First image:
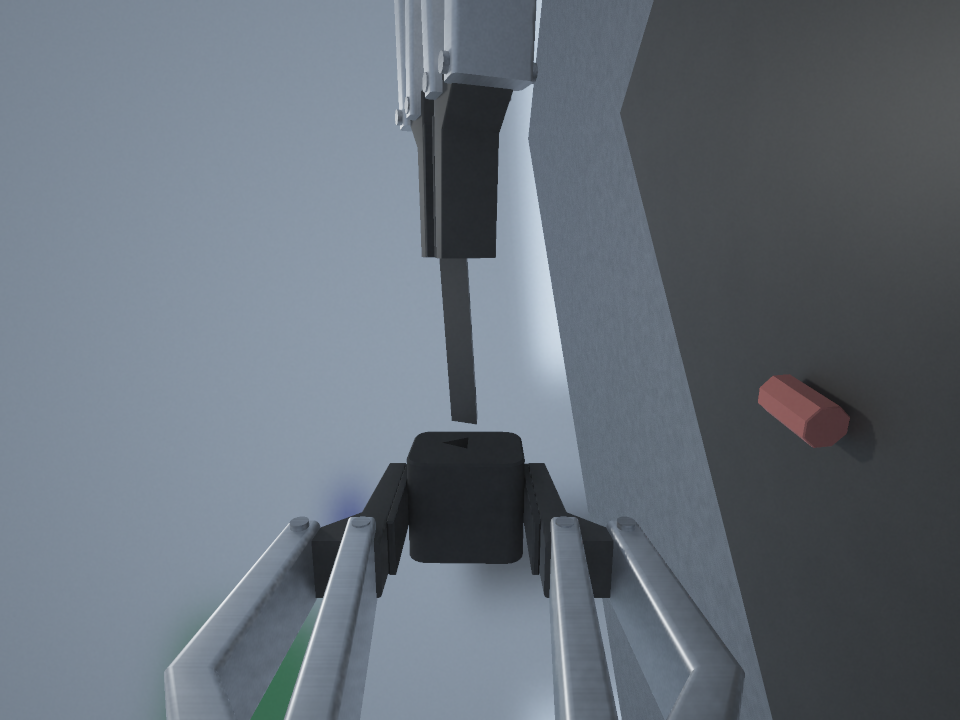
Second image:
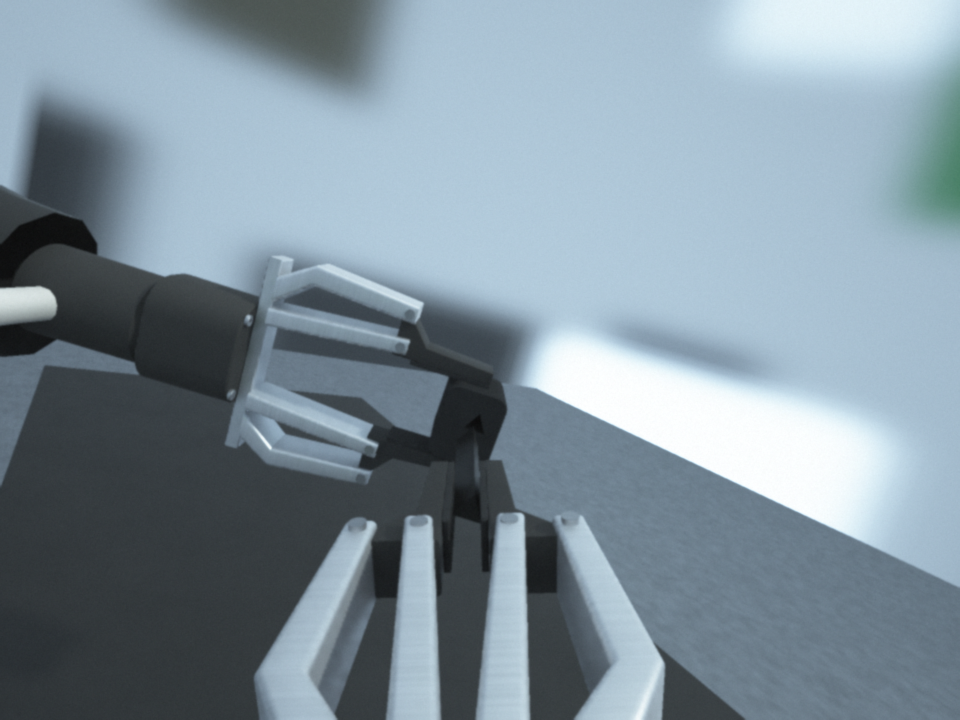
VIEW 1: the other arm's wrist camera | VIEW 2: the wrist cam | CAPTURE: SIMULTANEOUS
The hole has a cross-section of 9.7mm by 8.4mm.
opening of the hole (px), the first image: (459, 442)
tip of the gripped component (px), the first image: (468, 419)
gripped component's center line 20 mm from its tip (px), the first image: (464, 357)
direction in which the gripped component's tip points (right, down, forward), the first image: [0.06, 0.97, 0.22]
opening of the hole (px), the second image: (475, 425)
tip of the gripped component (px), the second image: (469, 437)
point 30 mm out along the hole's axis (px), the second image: (476, 452)
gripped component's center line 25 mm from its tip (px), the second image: (469, 457)
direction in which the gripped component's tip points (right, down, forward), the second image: [-0.02, -0.16, 0.99]
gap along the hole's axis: 8.3 mm
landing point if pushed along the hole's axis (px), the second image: (469, 430)
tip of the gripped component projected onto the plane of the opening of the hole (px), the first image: (468, 444)
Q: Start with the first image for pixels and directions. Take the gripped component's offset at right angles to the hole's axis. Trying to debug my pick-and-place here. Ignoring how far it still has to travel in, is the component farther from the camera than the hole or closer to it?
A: Closer
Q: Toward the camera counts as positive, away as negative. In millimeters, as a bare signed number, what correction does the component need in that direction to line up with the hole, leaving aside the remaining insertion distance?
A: -2.0
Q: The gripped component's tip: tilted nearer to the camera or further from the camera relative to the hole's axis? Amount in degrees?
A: 0.6 degrees further
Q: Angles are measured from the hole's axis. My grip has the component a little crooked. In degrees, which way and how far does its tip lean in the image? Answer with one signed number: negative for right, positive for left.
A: -3.4°
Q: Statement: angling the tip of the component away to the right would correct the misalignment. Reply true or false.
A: false
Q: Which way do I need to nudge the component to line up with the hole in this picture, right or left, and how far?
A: Left, 3.1 mm
